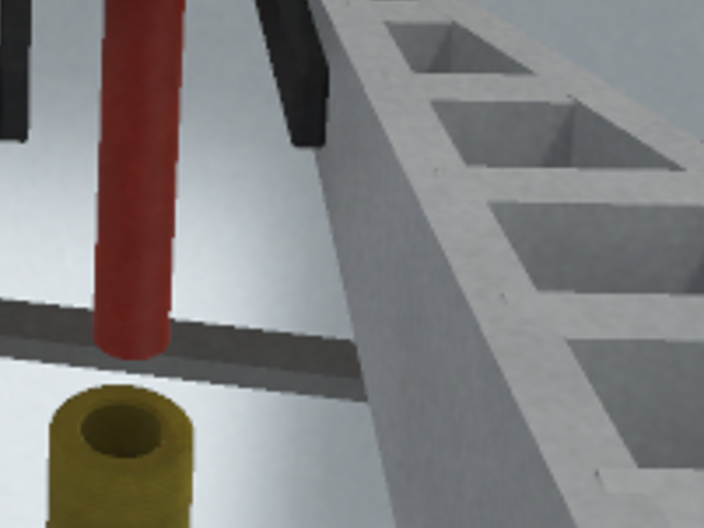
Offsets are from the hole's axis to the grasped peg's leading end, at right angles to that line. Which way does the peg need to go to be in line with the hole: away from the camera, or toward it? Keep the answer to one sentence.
It needs to go toward the camera.
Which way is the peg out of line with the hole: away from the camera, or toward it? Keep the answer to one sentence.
It is out of line away from the camera.
